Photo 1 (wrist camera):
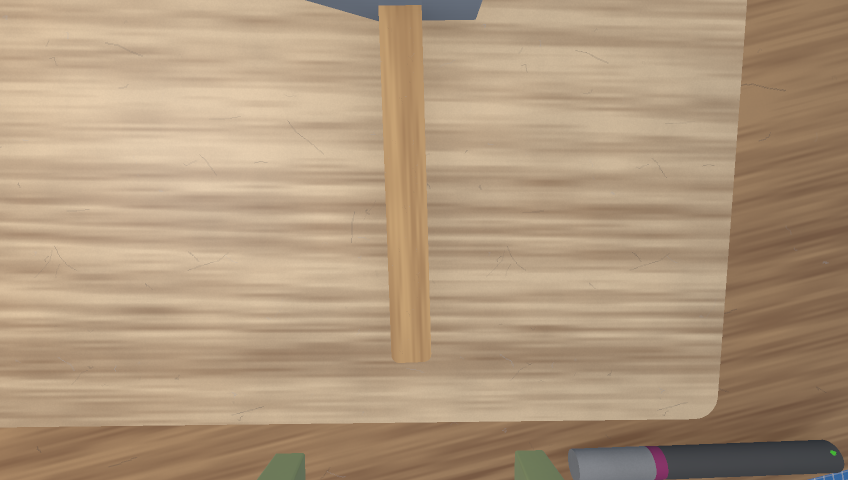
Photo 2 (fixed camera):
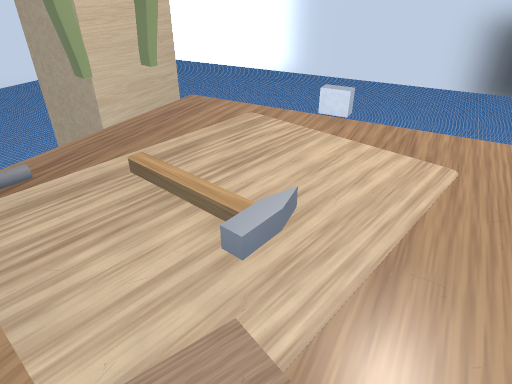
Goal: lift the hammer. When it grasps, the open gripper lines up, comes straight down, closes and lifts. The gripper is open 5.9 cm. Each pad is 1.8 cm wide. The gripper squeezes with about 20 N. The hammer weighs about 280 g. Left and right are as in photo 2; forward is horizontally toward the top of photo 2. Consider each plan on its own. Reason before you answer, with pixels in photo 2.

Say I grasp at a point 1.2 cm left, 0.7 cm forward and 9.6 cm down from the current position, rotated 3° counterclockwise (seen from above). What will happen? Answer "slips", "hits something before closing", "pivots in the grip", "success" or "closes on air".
Open fingertips: (102, 168) and (148, 150)
Their height above the table: 0.8 cm
Way in: clear.
Between the pads: nothing. They close 0.5 cm to the side of it.
Answer: closes on air

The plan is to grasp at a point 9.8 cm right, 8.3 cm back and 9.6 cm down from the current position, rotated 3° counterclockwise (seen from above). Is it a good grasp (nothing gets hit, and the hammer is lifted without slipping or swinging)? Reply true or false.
Open fingertips: (194, 217) and (241, 189)
Their height above the table: 0.7 cm
Way in: clear.
The fingers overlap it by 0.9 cm from their tips.
Width at the pads: 1.9 cm
Once gripped, the pads press on it head-on.
Weight: about 280 g
Center of mass: (250, 217), 3.9 cm horizontally from the middle of where it's gripped
The pads can hold that.
Answer: true

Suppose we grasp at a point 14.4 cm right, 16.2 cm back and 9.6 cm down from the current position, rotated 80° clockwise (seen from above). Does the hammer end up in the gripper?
Open fingertips: (241, 248) and (315, 278)
Their height above the table: 0.8 cm
Way in: a finger hits the hammer at (247, 226).
Answer: No.
